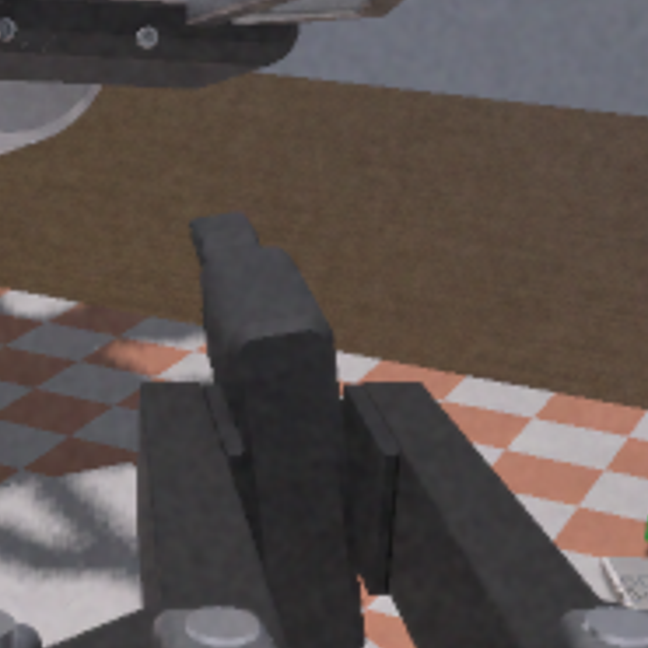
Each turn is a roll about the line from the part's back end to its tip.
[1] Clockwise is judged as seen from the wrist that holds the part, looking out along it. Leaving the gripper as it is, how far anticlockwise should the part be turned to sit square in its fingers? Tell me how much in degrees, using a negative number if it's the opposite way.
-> -9.7
